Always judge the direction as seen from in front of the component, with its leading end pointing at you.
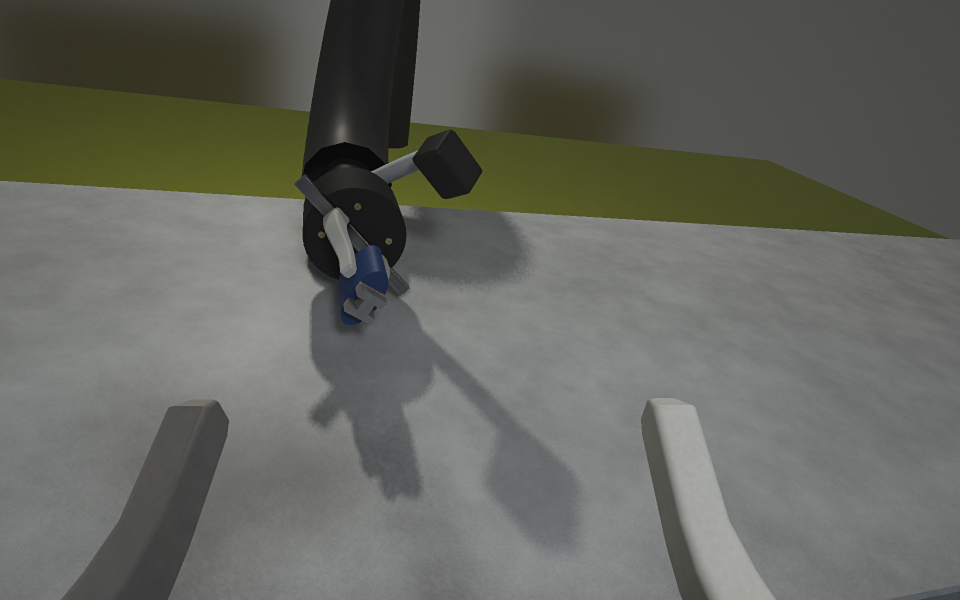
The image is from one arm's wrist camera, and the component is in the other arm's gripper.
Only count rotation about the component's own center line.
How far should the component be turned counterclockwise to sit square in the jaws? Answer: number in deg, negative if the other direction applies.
-16

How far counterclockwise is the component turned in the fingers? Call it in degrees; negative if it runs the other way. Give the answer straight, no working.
16
